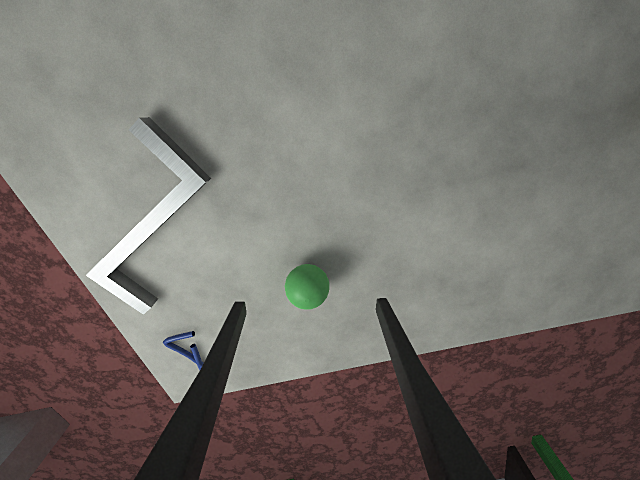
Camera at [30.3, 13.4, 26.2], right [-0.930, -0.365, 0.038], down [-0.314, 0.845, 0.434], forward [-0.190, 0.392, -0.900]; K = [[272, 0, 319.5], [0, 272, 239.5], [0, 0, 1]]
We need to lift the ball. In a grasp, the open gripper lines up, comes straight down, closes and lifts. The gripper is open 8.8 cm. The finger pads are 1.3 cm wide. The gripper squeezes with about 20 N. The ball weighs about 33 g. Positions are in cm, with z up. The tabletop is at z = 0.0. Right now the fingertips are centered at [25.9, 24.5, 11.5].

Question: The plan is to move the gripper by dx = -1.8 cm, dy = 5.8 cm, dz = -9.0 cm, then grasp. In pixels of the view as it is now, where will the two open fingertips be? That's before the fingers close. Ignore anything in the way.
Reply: [266, 297] and [348, 295]

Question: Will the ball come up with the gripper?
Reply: Yes.
